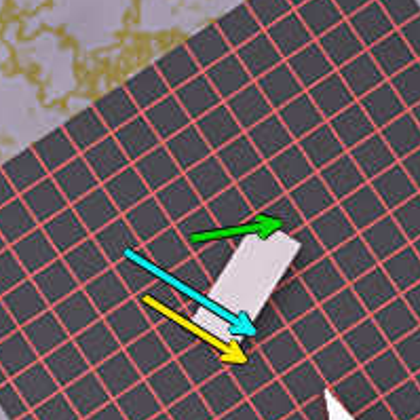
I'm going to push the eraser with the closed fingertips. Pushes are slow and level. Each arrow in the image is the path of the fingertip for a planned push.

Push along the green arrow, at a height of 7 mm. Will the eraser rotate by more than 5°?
Yes.
